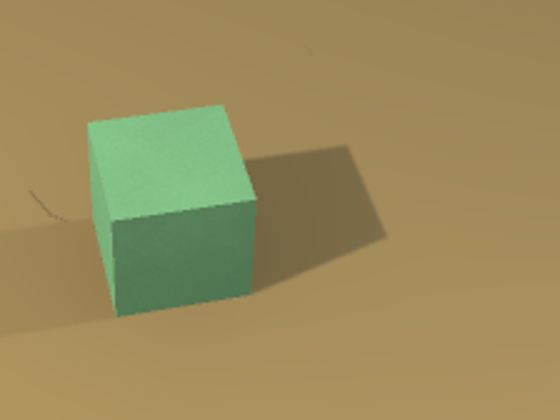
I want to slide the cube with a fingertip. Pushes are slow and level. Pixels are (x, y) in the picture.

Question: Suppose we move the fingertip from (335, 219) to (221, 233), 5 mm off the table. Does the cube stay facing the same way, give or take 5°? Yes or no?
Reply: Yes

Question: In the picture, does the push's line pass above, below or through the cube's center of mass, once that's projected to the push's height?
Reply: Through it

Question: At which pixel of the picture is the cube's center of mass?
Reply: (170, 210)

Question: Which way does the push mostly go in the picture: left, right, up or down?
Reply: left
